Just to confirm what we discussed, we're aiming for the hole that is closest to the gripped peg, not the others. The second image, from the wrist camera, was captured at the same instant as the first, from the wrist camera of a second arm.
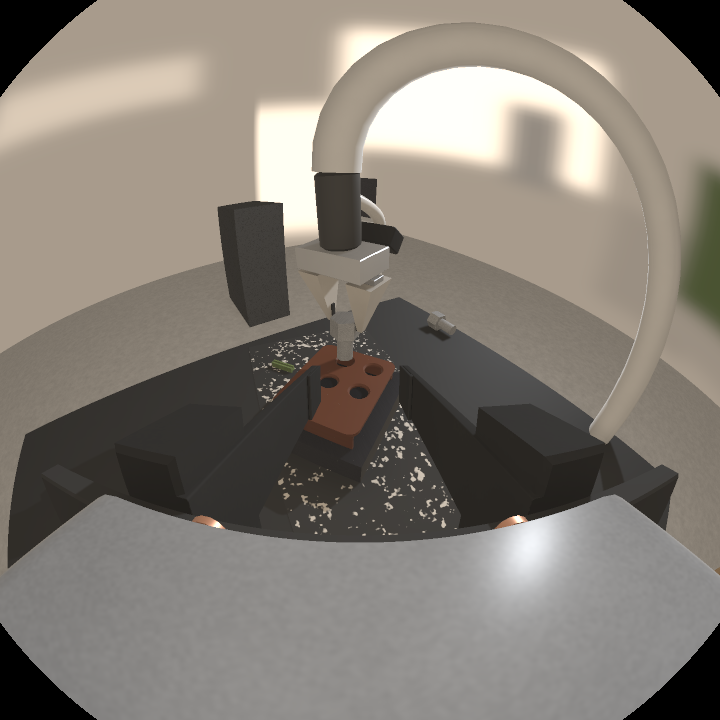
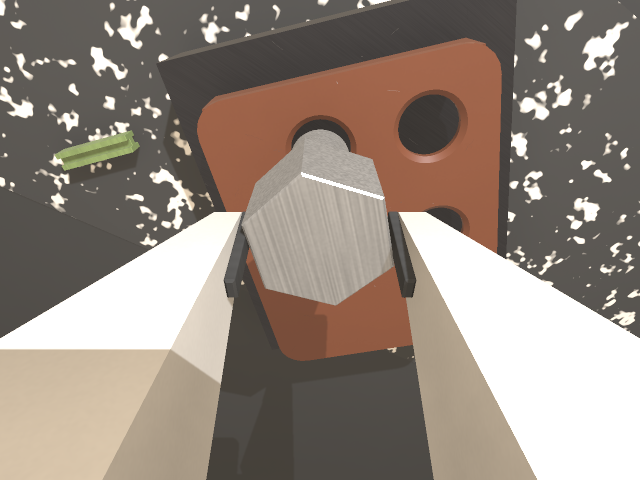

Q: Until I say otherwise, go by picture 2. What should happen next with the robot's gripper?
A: It's lined up and straight, so push it straight in.
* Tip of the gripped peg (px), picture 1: (344, 356)
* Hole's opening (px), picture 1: (345, 360)
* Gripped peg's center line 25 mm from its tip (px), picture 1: (345, 339)
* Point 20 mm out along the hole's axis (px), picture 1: (345, 347)
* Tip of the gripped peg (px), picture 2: (320, 158)
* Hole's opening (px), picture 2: (321, 151)
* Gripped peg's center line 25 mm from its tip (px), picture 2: (320, 190)
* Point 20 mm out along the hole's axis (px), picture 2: (321, 173)
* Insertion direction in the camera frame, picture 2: [0.00, -0.53, 0.85]
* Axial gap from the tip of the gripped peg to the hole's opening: 7 mm
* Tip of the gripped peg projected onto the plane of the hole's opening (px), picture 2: (320, 152)
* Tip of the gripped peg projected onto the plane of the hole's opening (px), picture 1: (344, 360)
